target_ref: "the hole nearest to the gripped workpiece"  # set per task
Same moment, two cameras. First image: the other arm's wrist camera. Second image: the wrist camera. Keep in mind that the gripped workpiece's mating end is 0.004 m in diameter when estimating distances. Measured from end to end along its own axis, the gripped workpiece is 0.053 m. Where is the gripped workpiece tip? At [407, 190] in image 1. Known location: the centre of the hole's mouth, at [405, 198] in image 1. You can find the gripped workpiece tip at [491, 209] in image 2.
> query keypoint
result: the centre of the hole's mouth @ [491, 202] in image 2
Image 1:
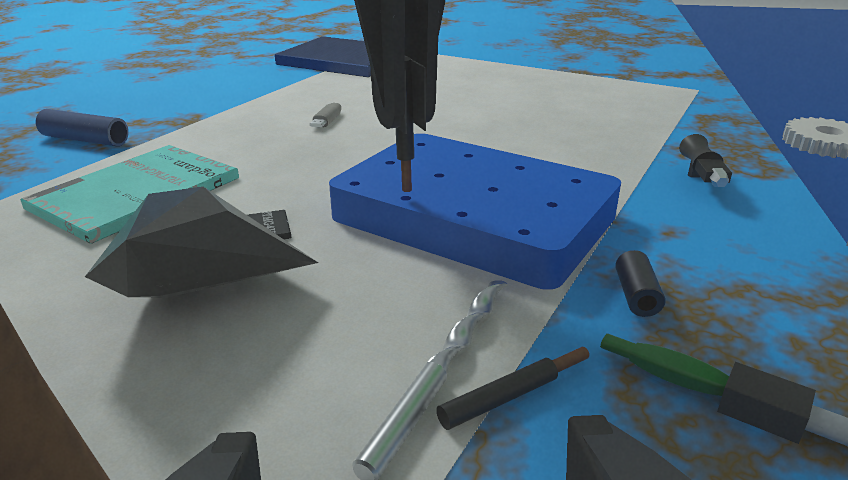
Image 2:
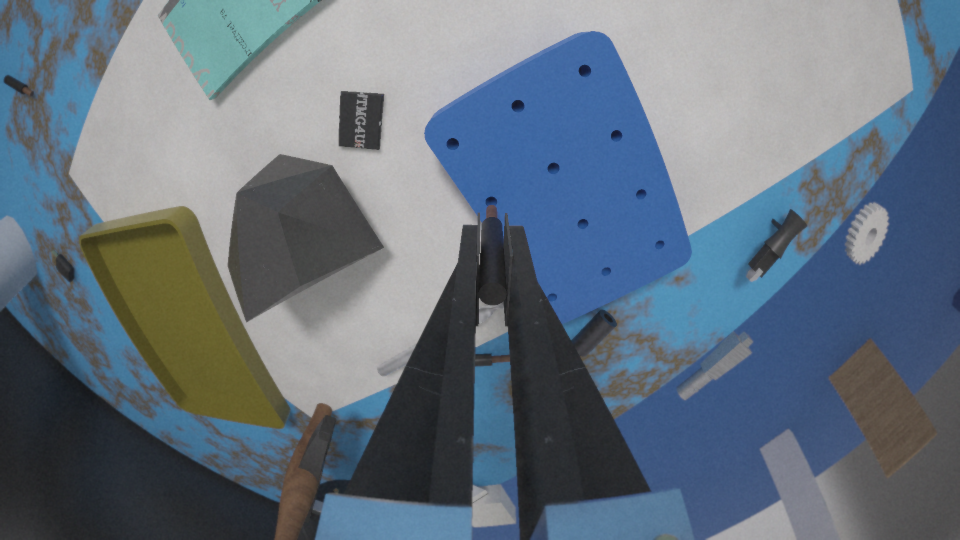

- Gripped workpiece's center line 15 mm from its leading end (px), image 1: [405, 155]
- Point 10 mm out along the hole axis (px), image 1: [405, 176]
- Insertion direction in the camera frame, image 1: [0.01, 0.86, 0.51]
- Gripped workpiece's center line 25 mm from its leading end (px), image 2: [492, 241]
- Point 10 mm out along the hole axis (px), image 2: [491, 213]
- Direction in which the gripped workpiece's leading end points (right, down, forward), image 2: [0.02, -0.53, 0.84]
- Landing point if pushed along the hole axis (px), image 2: [491, 205]
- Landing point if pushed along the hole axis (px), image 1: [407, 199]
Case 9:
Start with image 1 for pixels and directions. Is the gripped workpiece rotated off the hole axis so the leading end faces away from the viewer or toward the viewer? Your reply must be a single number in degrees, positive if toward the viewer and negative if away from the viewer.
1
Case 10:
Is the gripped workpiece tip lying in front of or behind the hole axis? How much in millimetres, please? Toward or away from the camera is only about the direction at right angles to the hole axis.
In front, 1.1 mm
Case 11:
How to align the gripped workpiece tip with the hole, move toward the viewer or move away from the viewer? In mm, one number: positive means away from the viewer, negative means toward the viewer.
1.1
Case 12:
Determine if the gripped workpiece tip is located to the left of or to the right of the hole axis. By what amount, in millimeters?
Right, 0.6 mm
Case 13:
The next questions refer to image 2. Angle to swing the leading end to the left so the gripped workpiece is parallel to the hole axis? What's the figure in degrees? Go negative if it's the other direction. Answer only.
1
